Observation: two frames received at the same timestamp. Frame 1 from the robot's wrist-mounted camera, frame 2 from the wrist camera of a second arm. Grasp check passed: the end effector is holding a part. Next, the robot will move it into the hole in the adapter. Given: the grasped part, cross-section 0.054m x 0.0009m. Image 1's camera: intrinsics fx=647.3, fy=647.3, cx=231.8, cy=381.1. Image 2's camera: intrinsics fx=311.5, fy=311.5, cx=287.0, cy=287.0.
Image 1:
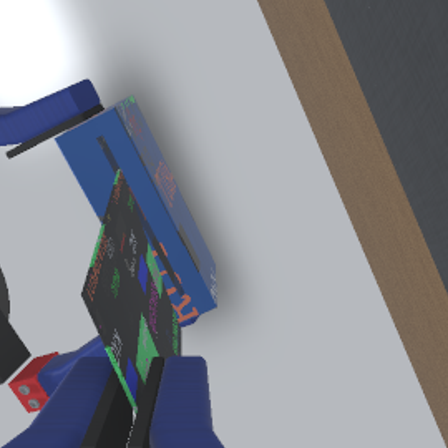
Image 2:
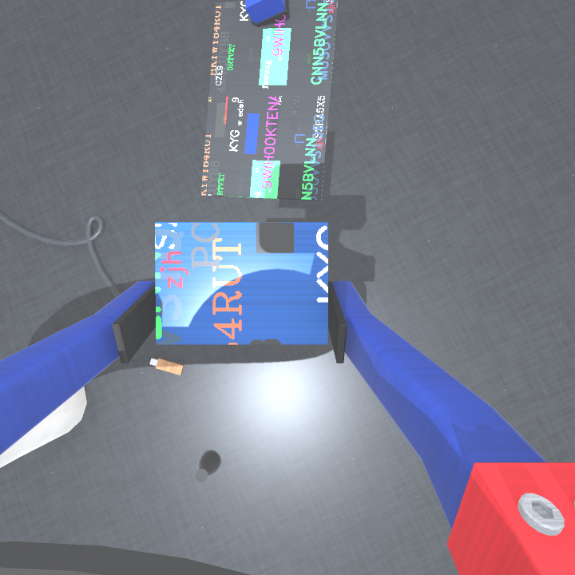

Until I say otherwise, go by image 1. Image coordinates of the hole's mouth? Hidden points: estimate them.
(143, 220)
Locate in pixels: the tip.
(151, 255)
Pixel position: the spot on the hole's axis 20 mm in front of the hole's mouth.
(137, 237)
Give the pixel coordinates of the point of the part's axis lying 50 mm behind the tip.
(145, 330)
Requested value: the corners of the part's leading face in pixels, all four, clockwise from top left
(119, 174), (122, 173), (180, 326), (177, 326)
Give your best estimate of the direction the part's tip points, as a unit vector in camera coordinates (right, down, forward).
[-0.08, -0.53, 0.85]
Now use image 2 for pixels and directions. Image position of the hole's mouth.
(241, 227)
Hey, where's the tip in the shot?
(259, 197)
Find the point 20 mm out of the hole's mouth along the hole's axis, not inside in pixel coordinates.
(241, 181)
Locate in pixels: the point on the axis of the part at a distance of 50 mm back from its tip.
(269, 83)
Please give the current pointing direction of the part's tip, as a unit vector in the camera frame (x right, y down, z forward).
[-0.08, 1.00, 0.02]
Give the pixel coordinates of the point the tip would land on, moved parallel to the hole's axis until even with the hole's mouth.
(259, 227)
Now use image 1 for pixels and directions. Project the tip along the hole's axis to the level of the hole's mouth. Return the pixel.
(154, 243)
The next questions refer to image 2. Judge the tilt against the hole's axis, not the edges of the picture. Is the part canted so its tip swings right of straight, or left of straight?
Left
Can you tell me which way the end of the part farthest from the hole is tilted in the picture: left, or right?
Right
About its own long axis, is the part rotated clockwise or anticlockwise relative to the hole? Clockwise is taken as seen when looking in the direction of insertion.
clockwise
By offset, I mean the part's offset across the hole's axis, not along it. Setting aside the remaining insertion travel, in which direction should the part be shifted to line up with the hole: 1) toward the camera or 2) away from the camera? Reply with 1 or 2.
2
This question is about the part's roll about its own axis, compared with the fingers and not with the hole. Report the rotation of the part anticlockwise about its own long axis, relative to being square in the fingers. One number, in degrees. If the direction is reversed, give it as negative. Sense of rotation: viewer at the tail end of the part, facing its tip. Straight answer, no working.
+16
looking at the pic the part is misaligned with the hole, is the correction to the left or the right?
to the left
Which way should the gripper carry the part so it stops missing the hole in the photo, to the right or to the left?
It should carry it to the left.
